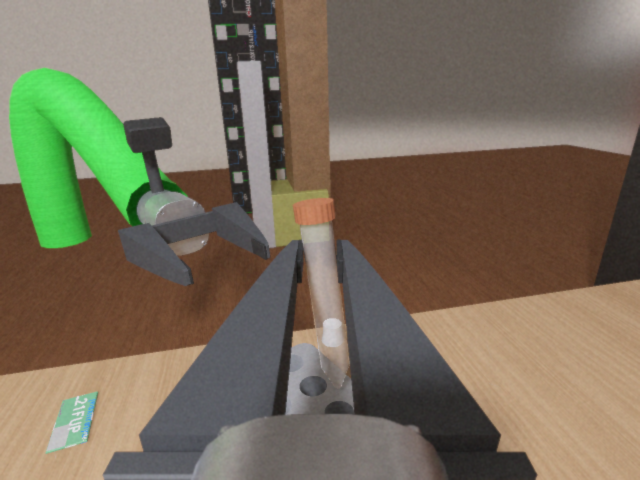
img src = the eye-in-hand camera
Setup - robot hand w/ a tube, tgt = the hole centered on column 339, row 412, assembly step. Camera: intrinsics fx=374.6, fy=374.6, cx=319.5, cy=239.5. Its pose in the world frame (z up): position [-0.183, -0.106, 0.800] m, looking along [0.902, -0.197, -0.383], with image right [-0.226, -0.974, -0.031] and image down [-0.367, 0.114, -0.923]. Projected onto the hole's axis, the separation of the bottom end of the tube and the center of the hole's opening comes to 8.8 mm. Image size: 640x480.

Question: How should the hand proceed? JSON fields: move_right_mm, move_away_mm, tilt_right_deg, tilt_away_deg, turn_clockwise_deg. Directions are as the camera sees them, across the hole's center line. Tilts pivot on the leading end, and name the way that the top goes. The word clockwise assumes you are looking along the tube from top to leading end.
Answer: {"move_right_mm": 0.4, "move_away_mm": -10.8, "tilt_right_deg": 6, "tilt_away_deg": -5, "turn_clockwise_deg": 0}
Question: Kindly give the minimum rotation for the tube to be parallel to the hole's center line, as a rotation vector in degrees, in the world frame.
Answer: [4, -7, 0]
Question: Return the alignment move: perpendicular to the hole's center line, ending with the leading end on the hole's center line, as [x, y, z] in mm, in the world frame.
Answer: [-10.6, 2.4, 0.0]
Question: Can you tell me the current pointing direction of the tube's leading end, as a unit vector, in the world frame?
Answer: [-0.12, -0.07, -0.99]
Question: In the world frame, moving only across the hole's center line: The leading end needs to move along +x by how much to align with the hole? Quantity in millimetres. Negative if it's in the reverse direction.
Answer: -11
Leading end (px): [338, 386]
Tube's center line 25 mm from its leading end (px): [333, 348]
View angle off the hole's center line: 43°
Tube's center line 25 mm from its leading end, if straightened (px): [337, 350]
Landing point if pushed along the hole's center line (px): [338, 397]
